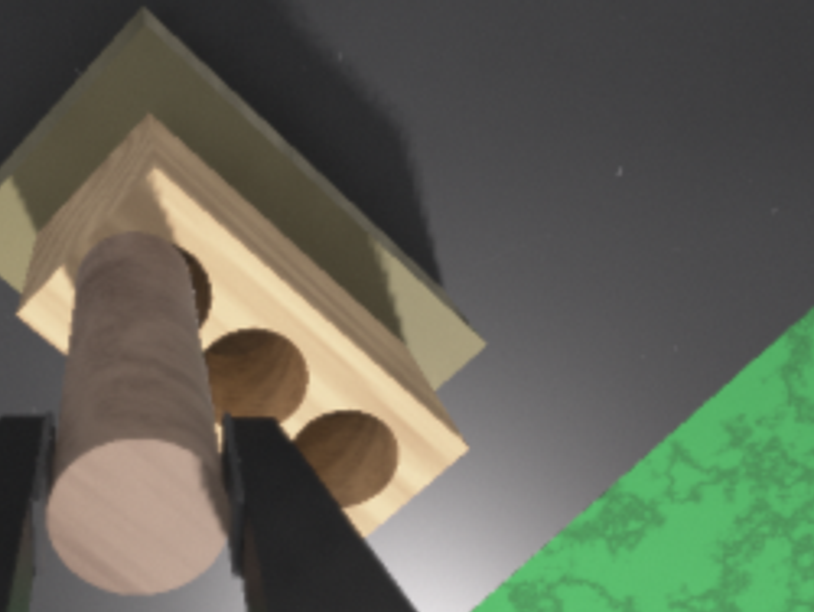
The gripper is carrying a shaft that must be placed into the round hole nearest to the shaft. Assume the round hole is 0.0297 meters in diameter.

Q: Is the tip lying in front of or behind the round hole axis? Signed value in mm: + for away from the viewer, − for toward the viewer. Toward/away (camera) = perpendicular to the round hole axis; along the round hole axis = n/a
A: -3

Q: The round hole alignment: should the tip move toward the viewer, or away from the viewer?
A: Away

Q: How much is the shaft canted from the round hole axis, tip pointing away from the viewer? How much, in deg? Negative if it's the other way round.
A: 0

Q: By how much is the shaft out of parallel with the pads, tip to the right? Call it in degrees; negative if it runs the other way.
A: -1
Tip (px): (133, 286)
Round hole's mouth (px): (152, 297)
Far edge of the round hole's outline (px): (154, 352)
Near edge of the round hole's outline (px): (149, 240)
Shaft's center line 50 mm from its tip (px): (135, 376)
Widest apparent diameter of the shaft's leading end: 115 px
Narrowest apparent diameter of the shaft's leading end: 107 px
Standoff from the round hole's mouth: 0 mm
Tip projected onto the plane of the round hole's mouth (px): (133, 286)
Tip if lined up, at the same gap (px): (152, 297)
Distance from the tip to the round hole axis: 6 mm
